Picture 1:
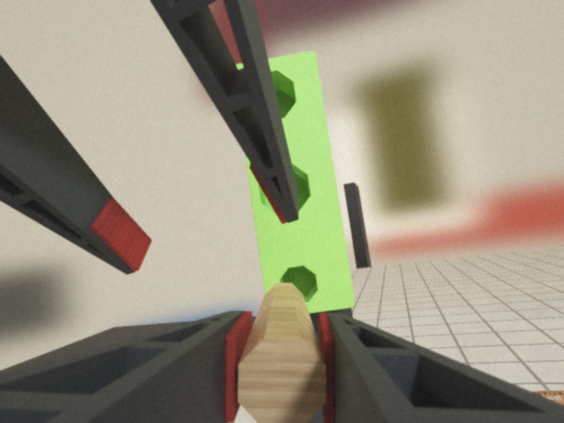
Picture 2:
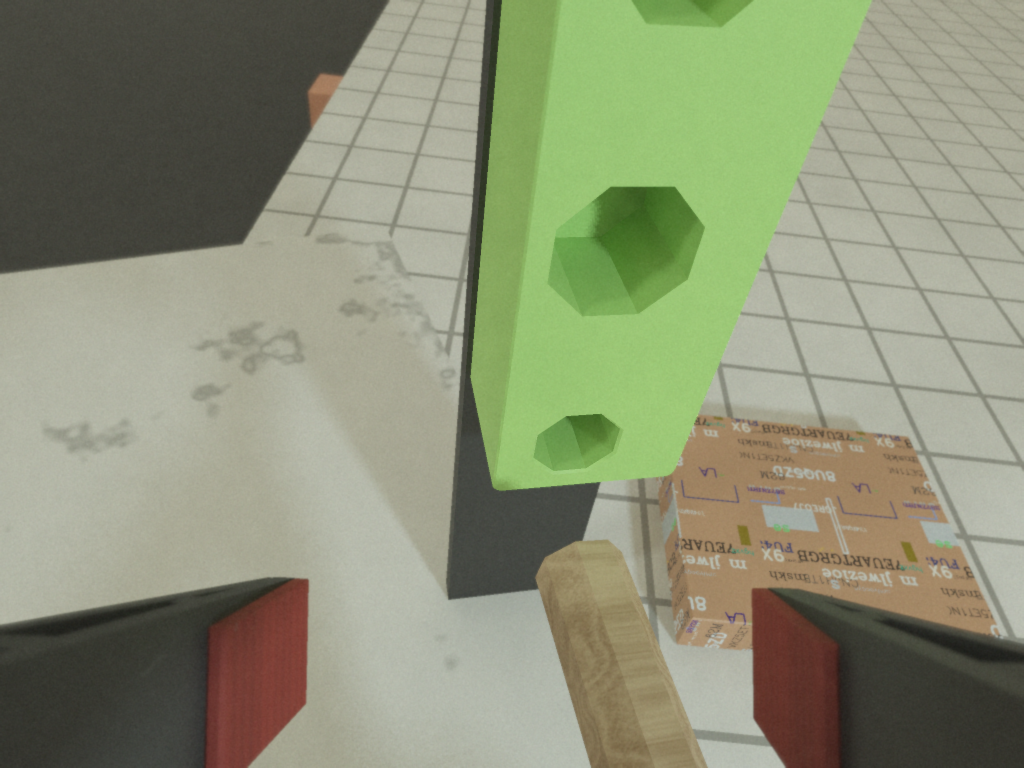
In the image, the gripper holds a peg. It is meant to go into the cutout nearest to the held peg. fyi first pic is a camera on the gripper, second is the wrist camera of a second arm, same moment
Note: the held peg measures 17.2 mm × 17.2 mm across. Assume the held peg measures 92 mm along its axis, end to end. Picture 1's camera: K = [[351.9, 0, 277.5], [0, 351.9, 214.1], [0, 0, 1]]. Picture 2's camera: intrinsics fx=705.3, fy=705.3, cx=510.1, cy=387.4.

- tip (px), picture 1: (283, 301)
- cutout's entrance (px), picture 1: (298, 285)
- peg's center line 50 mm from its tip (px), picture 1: (283, 329)
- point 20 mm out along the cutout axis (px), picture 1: (298, 291)
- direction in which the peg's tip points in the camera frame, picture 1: [0.02, 0.07, 1.00]
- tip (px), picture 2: (578, 564)
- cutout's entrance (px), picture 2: (577, 445)
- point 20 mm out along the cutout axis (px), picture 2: (599, 516)
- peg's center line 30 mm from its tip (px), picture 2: (629, 711)
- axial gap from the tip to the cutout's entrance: 29.6 mm
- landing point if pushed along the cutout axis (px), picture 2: (547, 454)
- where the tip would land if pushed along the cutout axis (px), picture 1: (286, 291)

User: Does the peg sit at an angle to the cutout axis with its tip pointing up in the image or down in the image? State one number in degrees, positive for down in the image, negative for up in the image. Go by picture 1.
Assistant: 1

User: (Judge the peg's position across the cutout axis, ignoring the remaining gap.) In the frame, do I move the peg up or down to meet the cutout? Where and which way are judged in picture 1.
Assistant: up

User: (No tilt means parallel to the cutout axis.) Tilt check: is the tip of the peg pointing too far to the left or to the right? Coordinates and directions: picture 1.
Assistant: left

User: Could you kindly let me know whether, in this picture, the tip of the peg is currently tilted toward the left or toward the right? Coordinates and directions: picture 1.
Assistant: The tip is tilted toward the left.

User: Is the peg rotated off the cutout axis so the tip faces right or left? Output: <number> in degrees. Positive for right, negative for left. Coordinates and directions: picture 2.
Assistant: -3

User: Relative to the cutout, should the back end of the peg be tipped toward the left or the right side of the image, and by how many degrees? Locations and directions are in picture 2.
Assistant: Toward the left side, 3 degrees
